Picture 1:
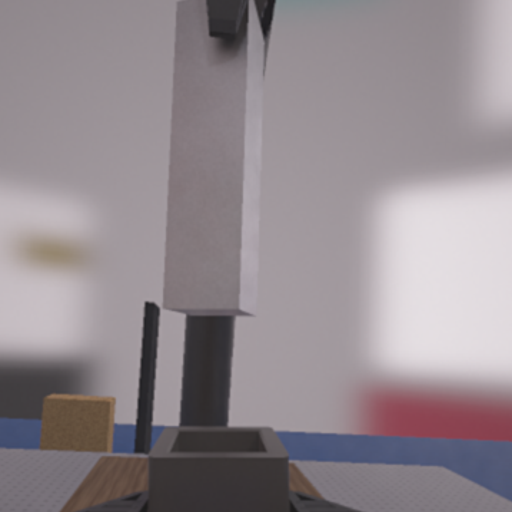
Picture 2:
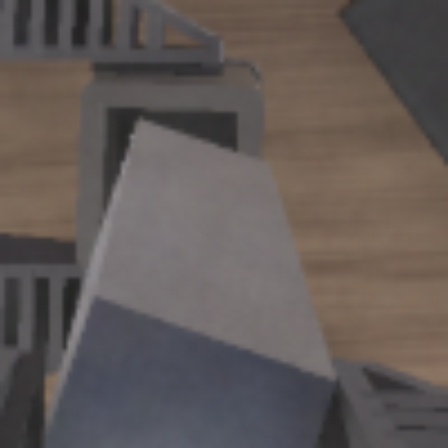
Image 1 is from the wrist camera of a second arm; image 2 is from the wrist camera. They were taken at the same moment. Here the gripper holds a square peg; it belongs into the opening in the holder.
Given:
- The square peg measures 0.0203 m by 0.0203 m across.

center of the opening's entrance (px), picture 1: (218, 439)
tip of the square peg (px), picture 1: (212, 312)
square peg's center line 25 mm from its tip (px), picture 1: (215, 222)
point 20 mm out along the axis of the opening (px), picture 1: (218, 362)
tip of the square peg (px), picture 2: (181, 207)
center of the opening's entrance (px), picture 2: (169, 177)
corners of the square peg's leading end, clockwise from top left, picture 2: (138, 118), (269, 163), (225, 296), (93, 250)
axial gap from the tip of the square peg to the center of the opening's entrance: 33 mm
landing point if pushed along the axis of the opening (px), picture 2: (185, 168)
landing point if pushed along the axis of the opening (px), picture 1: (212, 437)
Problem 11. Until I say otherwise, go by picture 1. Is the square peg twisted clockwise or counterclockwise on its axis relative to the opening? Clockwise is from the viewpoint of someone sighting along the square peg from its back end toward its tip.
clockwise
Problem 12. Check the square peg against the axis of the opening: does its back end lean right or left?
right
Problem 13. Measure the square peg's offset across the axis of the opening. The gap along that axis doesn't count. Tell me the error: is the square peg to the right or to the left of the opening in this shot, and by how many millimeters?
To the left, 2 millimeters
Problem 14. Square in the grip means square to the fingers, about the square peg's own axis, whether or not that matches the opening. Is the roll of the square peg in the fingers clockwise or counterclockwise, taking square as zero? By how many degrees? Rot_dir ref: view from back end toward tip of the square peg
17 degrees clockwise
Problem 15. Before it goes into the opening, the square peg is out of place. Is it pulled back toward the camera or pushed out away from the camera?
Pushed out
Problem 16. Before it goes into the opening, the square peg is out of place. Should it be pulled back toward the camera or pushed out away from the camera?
Pulled back
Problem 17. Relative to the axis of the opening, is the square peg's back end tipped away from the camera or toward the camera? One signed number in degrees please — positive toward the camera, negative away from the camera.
-1
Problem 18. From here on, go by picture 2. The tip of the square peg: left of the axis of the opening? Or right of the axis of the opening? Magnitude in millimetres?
3 mm right
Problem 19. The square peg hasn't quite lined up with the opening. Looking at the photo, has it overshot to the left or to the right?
It has overshot to the right.
